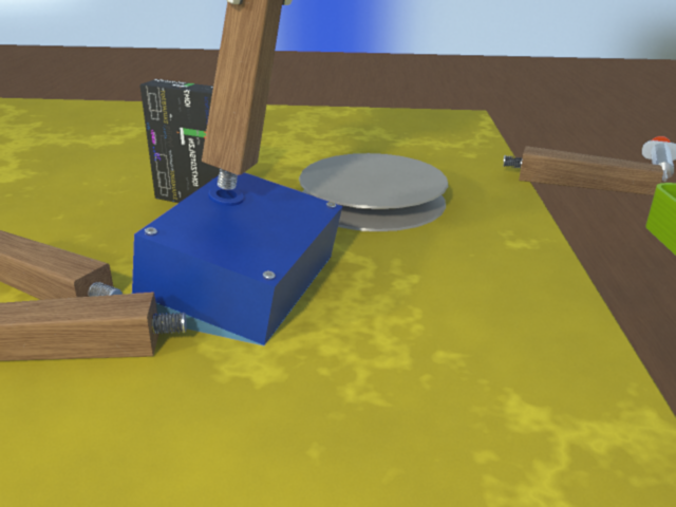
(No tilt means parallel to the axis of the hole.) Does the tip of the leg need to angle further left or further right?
Further right
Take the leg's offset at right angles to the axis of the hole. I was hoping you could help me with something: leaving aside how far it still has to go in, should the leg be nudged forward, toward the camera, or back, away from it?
back
